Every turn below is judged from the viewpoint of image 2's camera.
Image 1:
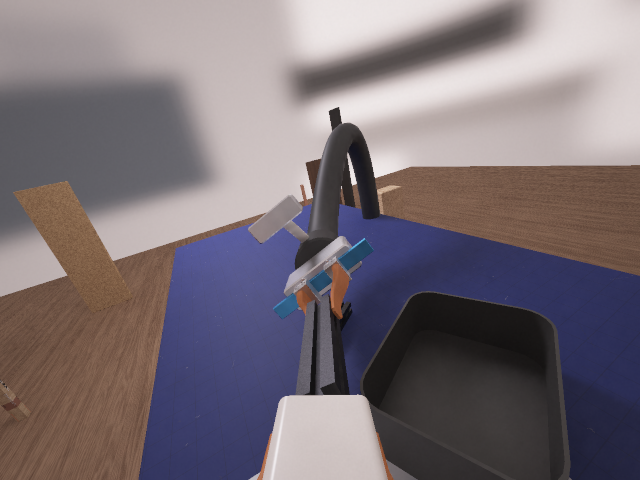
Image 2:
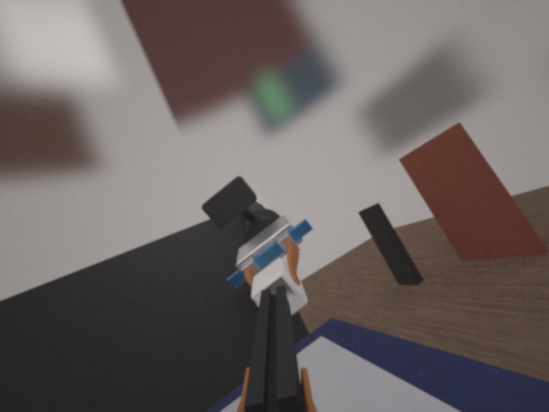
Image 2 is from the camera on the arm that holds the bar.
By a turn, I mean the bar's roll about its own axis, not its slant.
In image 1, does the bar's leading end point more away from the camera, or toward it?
Toward
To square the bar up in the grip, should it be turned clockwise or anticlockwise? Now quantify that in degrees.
Clockwise, 13 degrees
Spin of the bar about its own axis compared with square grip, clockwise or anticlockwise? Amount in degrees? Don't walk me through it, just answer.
Anticlockwise, 13 degrees
